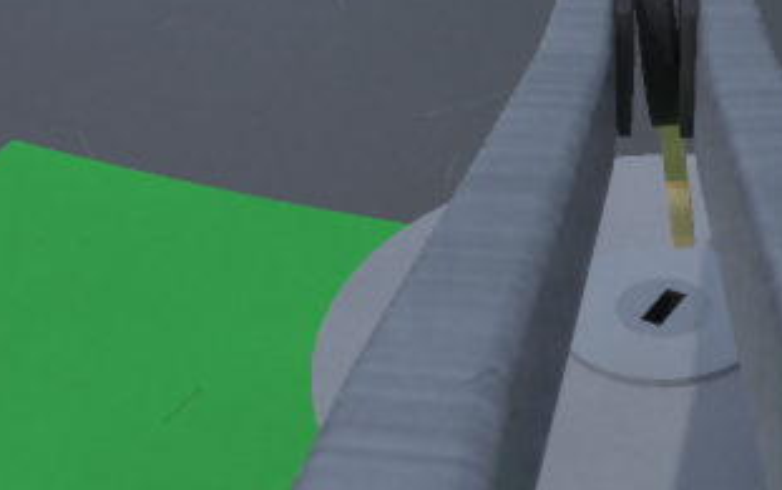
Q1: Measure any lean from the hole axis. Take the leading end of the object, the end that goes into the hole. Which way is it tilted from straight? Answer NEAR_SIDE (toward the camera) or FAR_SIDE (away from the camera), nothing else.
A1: NEAR_SIDE
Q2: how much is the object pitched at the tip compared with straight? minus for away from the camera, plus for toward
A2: +3°
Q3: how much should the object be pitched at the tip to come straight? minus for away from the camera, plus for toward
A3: -3°
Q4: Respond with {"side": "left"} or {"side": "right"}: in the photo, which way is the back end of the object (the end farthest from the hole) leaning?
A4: {"side": "left"}
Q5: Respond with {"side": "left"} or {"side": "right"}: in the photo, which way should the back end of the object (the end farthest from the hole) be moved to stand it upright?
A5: {"side": "right"}
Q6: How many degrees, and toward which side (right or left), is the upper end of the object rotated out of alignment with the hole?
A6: 6° to the left
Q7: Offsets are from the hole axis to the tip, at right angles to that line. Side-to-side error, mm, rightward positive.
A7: 3 mm
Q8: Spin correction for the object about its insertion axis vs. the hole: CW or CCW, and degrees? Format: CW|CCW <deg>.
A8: CW 28
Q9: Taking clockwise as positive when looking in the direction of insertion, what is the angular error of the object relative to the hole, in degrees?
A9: -28°
